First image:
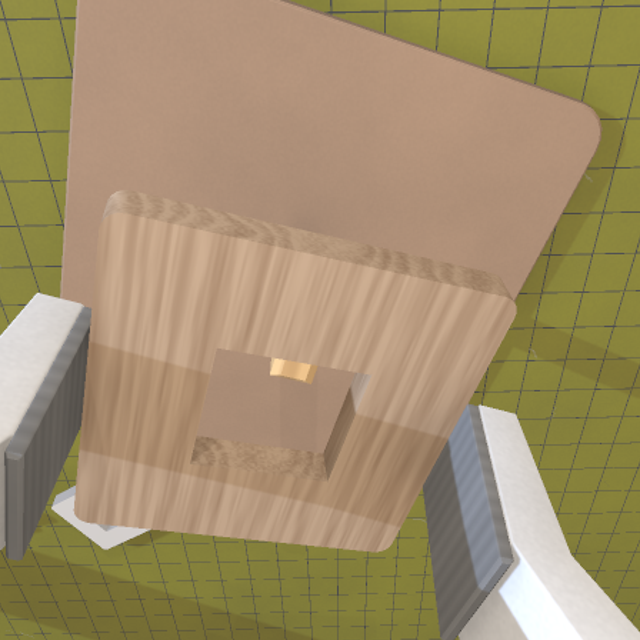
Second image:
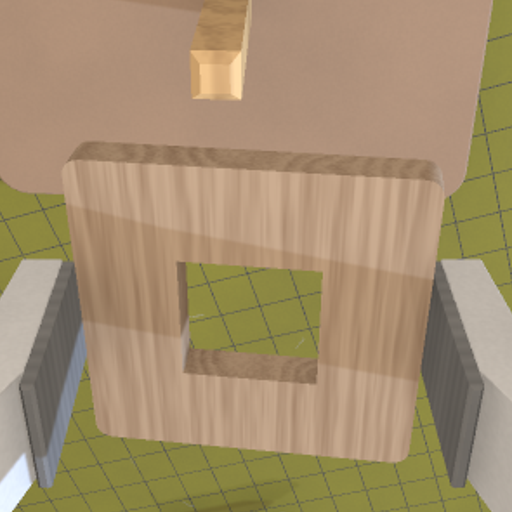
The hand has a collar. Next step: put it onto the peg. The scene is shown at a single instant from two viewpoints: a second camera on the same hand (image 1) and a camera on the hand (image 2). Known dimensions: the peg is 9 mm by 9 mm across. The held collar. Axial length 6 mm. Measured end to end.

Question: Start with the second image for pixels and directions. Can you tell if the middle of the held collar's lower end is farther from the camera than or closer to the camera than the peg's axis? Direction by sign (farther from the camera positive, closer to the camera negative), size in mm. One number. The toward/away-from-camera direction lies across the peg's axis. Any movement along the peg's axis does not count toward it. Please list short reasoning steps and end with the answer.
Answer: The second image: leading end at (254, 300), peg at (215, 79)
The first image: leading end at (275, 393), peg at (296, 368)
Let g be the gap along the axis, d the offset away from the second image's camera, and s the offset to the right in the second image
s ≈ 10.5 mm
In the second image it looks 30.8 mm out along the axis: 0.36 g + 0.93 d - 0.09 s = 30.8
In the first image it looks 3.7 mm out along the axis: 0.59 g - 0.76 d - 0.28 s = 3.7
Solving: g = 36.8 mm, d = 19.9 mm
Answer: 19.9
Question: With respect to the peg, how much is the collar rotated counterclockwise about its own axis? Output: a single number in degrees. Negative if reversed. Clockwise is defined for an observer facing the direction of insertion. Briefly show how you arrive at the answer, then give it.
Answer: Across its leading end, its midline runs from (92, 288) to (423, 313)
Matched to the peg, that would run from (92, 288) to (423, 313)
So it's rolled about 0°
Answer: 0
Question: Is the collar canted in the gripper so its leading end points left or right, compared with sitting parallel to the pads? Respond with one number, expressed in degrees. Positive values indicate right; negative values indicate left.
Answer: 7
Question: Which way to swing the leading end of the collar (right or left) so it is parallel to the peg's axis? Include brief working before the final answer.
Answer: Leading end at (254, 300)
10 mm back along its center line: (245, 341)
If it were straight, that would be at (251, 341)
The difference has a component of 6.4 px left
At about 7.07 px/mm, that's 6.4 / 7.07 = 0.9 mm
Its tail end leans asin(0.9 / 10) = 5° that way, so its leading end points right
Answer: Left
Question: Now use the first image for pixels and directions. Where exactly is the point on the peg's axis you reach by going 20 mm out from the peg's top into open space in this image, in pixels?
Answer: (294, 433)
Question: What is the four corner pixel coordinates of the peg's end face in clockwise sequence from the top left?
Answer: (286, 354), (312, 360), (305, 380), (280, 375)
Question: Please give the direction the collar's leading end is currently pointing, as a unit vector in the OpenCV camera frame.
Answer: [-0.11, -0.67, 0.74]
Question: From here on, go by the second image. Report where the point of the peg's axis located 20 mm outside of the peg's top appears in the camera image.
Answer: (205, 125)
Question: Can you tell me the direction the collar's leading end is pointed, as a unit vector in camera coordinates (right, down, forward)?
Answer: [0.13, -0.55, 0.83]
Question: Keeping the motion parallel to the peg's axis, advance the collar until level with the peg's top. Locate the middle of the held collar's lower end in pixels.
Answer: (260, 187)
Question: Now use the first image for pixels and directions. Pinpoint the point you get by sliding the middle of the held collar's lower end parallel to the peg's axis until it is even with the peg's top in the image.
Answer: (283, 268)
